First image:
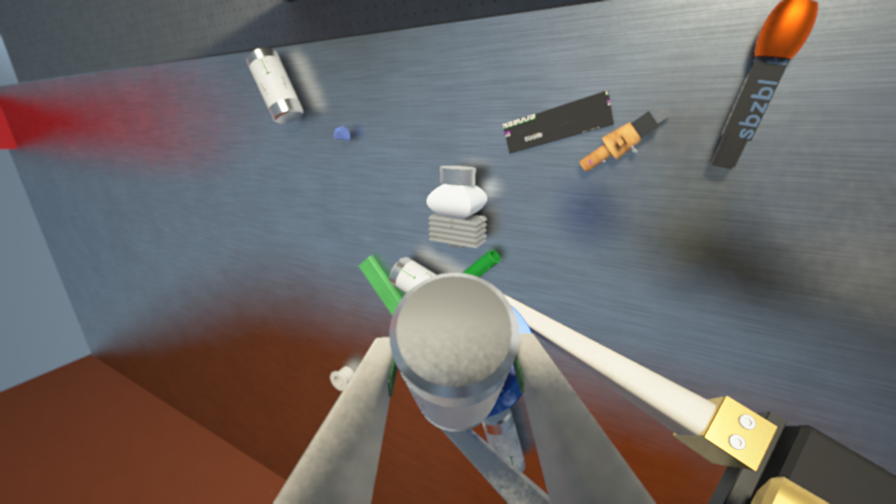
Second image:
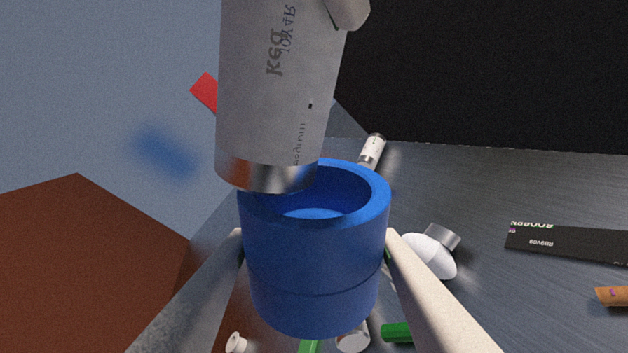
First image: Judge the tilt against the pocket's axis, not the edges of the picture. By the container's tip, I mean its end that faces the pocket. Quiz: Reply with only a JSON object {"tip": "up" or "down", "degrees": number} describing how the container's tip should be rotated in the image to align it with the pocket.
{"tip": "up", "degrees": 10}
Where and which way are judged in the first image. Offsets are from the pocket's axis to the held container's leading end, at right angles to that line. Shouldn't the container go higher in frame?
Yes
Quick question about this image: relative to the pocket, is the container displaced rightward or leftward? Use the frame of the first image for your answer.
It's displaced leftward.
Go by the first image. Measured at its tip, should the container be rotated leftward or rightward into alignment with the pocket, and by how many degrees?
Rightward, 6°
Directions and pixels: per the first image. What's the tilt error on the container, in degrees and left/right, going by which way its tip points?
6° left
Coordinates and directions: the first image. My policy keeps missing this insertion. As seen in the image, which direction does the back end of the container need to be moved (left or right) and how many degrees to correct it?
Left, 6 degrees
